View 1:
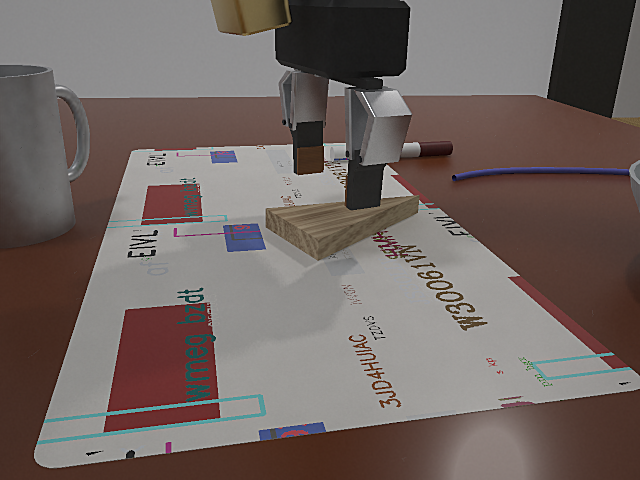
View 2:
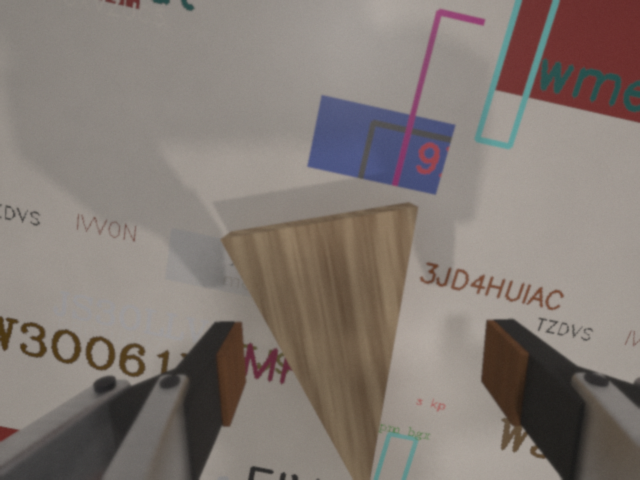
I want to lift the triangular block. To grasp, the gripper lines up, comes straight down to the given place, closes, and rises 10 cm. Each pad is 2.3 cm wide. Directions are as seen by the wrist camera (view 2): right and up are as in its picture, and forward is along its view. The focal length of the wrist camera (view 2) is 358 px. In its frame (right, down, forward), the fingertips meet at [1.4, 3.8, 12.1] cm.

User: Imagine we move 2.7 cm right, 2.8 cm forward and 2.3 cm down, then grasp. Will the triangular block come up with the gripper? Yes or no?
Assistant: No

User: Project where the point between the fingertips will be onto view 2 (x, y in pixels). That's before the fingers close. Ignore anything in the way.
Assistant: [420, 385]

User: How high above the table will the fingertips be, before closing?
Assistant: 1.0 cm
